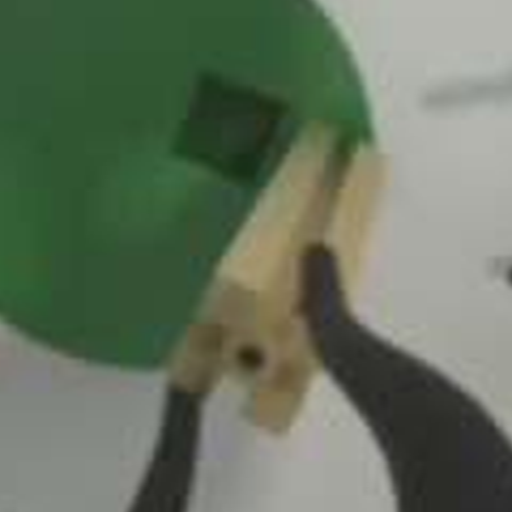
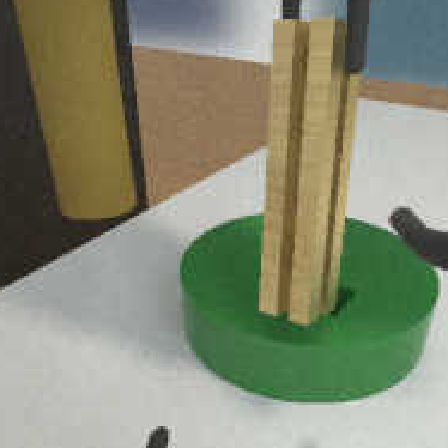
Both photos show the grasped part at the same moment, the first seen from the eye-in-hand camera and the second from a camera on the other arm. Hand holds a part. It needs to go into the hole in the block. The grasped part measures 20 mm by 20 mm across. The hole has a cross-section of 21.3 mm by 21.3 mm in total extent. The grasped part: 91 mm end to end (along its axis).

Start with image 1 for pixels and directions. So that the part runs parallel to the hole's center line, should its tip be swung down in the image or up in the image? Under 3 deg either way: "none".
none
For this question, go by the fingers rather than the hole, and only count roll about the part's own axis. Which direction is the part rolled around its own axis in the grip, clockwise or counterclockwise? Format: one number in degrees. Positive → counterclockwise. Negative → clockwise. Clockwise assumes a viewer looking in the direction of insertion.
19
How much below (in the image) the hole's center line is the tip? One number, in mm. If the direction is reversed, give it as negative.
7.9
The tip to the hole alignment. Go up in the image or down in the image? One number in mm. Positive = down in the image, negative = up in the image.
-7.9
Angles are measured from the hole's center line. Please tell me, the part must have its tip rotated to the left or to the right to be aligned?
To the left.
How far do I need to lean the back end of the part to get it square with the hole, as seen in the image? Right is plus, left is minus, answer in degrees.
13°
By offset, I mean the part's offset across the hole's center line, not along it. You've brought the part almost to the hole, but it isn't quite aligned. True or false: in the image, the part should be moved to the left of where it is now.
True
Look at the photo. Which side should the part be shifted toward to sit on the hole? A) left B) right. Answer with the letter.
A
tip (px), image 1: (330, 172)
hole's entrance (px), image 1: (227, 133)
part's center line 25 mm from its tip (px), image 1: (315, 207)
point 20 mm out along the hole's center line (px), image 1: (228, 155)
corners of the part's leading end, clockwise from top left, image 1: (311, 115), (388, 155), (348, 226), (274, 187)
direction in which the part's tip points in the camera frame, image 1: [0.20, -0.38, 0.90]
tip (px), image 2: (297, 310)
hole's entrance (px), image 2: (322, 292)
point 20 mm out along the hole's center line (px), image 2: (327, 248)
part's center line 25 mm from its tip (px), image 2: (302, 242)
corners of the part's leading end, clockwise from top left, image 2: (258, 310), (288, 296), (335, 309), (307, 326)
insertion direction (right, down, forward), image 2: [-0.04, 0.82, 0.57]
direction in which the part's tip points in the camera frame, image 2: [-0.06, 0.93, 0.36]
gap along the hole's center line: 6.6 mm
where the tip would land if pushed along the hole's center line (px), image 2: (296, 324)
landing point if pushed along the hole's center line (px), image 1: (327, 164)
